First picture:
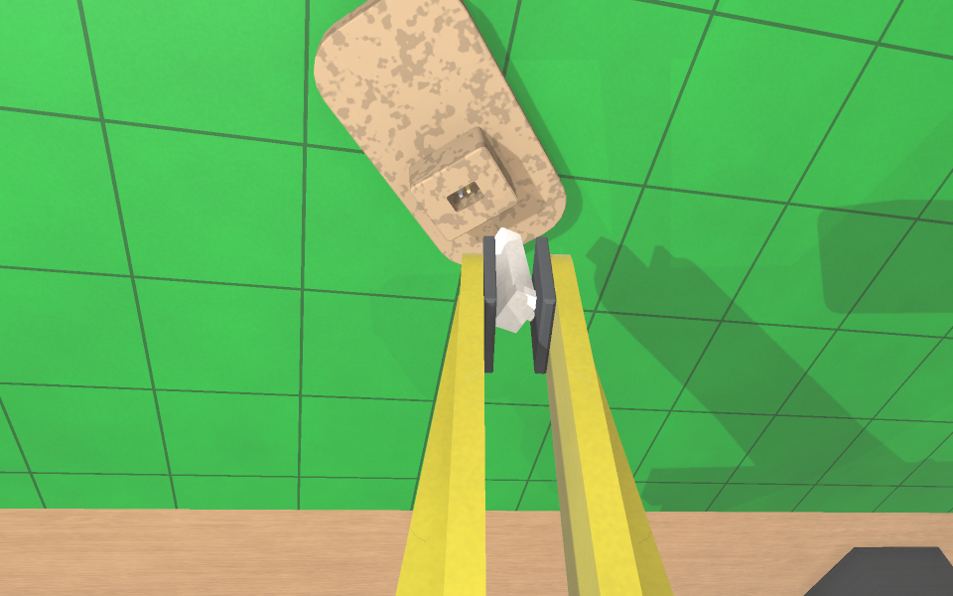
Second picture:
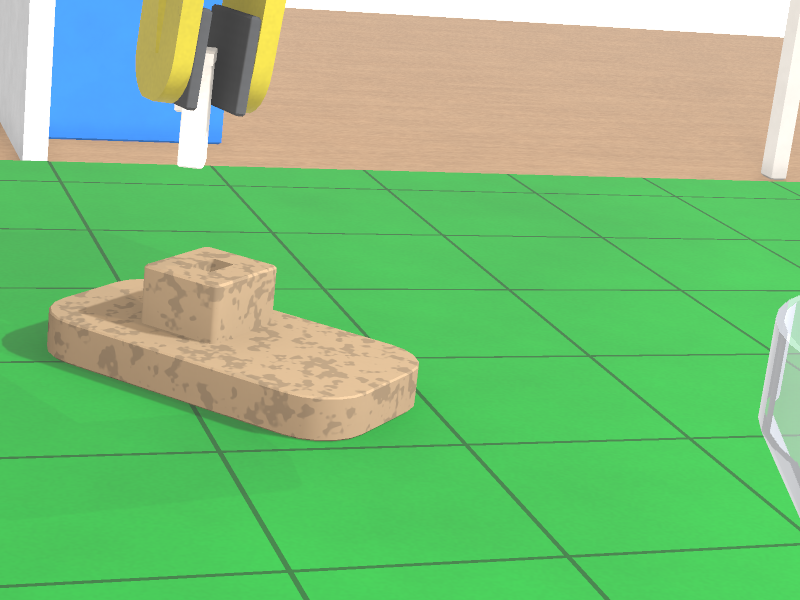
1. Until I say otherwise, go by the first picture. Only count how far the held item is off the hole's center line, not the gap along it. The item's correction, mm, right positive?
-5.3 mm
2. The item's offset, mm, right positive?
5.3 mm
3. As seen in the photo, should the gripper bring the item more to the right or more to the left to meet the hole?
It should bring it more to the left.
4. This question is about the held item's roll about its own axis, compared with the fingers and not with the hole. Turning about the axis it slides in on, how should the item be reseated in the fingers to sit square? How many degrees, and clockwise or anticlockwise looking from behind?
28 degrees anticlockwise
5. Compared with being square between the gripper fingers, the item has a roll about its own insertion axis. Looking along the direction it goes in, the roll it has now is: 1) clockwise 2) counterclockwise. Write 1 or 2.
1
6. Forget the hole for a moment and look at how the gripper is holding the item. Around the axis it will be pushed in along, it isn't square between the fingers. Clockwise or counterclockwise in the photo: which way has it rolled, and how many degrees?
clockwise, 28 degrees
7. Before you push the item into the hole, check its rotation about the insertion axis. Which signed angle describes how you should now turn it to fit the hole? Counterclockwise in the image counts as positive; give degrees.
-32°
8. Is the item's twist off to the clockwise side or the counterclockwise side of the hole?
counterclockwise
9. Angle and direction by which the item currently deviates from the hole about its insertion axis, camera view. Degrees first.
32° counterclockwise
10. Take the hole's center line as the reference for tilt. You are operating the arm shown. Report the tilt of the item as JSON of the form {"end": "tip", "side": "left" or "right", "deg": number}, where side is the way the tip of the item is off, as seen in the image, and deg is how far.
{"end": "tip", "side": "right", "deg": 2}
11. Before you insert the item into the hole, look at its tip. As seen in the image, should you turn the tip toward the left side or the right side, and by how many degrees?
The left side, 2 degrees
